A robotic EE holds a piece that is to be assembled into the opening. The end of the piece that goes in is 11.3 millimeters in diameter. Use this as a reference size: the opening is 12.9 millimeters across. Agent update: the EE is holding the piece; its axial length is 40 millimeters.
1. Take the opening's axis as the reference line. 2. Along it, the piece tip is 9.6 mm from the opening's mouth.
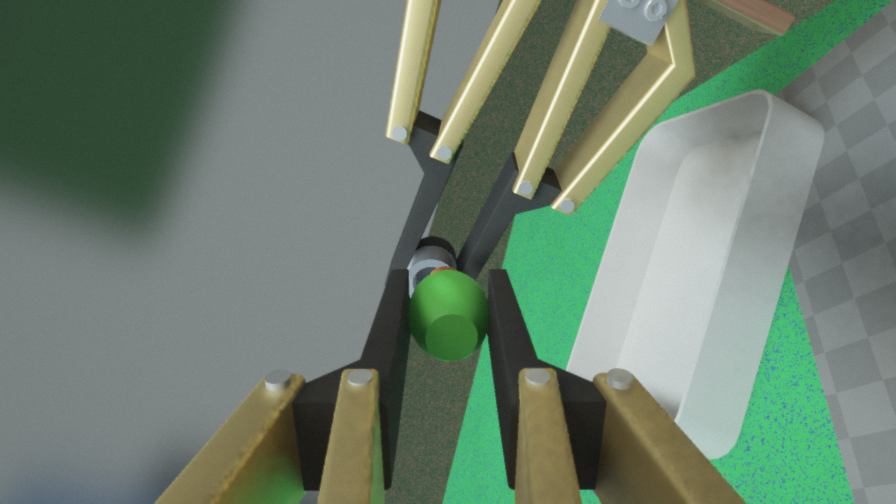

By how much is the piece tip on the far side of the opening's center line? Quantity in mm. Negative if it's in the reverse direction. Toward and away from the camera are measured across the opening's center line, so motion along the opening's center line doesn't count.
-6.5

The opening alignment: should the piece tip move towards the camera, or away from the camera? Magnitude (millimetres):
away, 6.5 mm

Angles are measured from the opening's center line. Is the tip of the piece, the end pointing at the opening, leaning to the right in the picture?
No

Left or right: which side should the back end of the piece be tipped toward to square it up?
Left

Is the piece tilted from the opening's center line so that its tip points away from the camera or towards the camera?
away

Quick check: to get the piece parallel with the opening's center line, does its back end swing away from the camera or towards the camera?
away
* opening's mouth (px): (430, 283)
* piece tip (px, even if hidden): (444, 279)
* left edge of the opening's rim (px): (412, 283)
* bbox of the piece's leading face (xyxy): [432, 267, 457, 290]
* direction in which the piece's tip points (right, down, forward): [-0.05, -0.33, 0.94]
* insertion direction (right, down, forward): [0.00, -0.37, 0.93]
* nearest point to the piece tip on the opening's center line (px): (430, 296)
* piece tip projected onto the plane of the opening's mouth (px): (444, 267)
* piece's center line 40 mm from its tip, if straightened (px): (443, 344)
